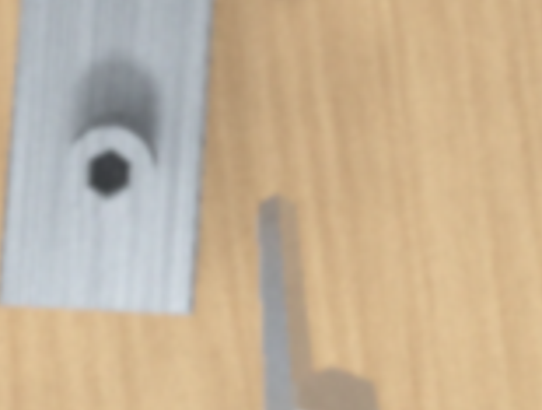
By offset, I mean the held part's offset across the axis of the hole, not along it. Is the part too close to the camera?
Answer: No.
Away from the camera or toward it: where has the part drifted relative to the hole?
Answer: Away from it
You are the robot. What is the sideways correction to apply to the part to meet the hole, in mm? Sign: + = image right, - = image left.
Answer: -23 mm
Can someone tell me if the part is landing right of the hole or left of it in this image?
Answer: It's landing right of it.
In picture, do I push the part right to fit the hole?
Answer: No
